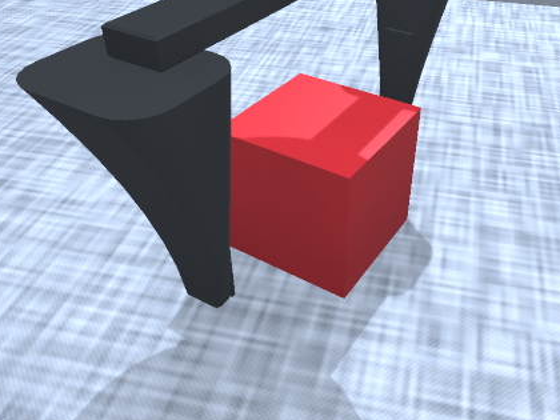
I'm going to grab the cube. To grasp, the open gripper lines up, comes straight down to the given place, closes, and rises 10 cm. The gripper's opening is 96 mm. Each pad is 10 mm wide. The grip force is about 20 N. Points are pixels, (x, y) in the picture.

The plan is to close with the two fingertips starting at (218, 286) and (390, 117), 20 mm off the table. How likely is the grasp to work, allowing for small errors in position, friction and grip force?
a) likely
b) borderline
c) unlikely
a
